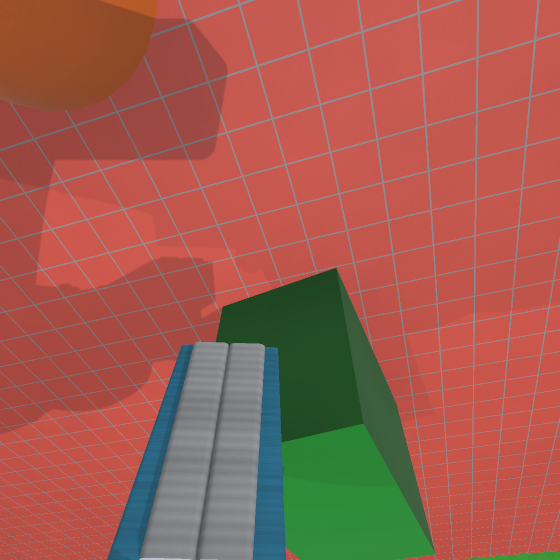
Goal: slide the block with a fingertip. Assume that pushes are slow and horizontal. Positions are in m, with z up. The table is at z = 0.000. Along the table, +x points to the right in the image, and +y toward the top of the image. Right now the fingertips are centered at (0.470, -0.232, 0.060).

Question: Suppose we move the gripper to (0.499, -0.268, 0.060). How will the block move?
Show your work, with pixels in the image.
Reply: The push goes from (231, 373) to (339, 451).
In the image, it goes mostly right.
The center of mass is at (324, 424). Projected to the push's height, it's at (330, 495).
The push's line passes above the center of mass.
Pushing right, above the center of mass, turns it clockwise.
Answer: It slides, and turns clockwise by about 15° (seen from above).

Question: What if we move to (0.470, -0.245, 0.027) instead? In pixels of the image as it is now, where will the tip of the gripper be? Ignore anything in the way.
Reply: (245, 317)

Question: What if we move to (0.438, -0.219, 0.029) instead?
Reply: (131, 257)
